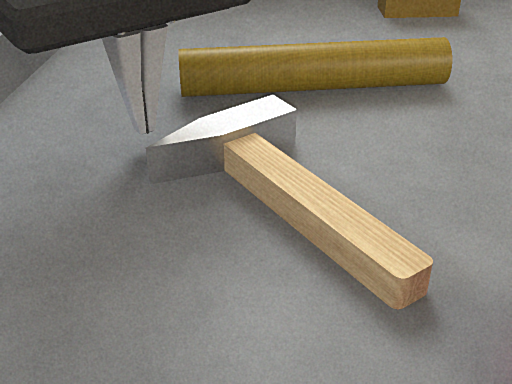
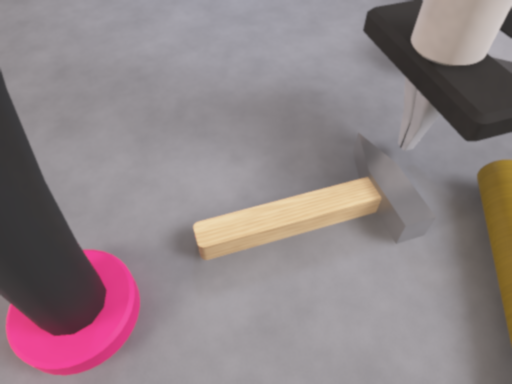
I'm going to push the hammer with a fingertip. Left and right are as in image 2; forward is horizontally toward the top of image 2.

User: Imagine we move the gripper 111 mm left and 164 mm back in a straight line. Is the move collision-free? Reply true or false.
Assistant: false
